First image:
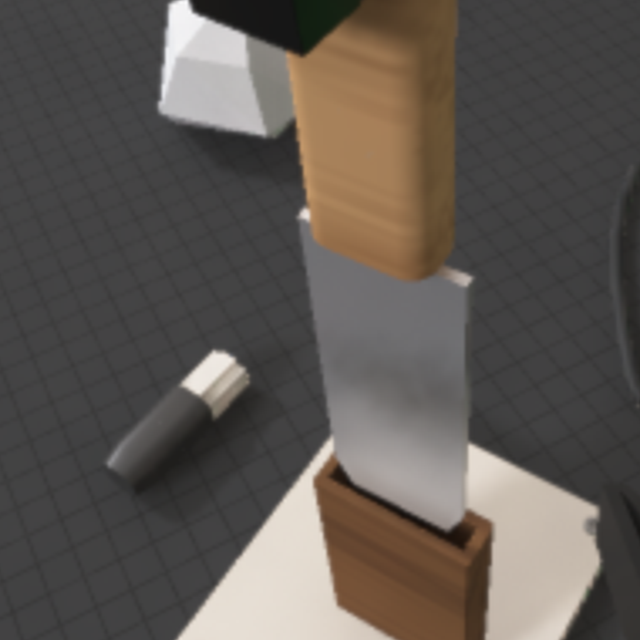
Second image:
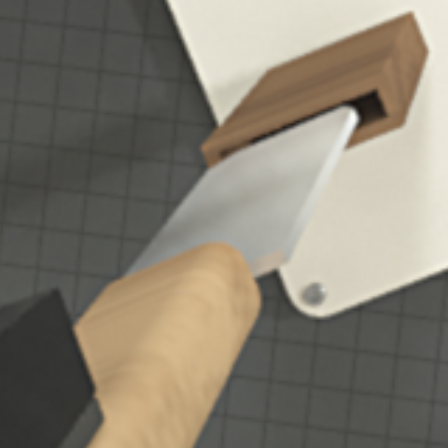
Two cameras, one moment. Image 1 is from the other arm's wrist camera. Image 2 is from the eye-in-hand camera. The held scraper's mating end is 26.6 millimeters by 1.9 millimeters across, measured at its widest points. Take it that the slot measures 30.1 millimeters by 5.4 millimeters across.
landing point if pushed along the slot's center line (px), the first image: (401, 511)
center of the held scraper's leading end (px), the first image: (400, 504)

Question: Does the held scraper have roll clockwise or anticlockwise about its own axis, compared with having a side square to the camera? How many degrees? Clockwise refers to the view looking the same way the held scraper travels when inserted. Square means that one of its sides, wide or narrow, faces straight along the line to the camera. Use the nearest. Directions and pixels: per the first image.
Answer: clockwise, 34 deg
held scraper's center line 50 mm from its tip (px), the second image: (225, 233)

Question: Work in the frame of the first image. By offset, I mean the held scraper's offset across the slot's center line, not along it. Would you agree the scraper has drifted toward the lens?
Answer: Yes

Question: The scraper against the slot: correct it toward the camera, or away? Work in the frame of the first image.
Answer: away
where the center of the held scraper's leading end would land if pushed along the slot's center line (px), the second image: (293, 127)

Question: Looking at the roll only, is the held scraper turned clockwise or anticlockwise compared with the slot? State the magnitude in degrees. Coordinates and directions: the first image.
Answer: anticlockwise, 1 deg
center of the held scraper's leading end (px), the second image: (290, 132)
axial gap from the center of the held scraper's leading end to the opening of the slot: 2.7 mm
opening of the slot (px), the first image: (401, 501)
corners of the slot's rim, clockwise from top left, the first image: (343, 456), (477, 527), (463, 550), (328, 477)
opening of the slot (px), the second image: (303, 135)

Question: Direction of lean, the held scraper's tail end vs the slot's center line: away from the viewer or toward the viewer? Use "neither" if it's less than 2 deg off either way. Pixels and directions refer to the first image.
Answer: neither
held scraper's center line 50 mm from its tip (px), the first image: (389, 344)
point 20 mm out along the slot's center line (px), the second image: (282, 170)

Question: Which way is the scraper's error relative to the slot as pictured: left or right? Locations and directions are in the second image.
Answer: Left

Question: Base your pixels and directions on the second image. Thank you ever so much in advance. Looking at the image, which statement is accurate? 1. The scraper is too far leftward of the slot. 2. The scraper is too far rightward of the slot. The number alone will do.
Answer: 1
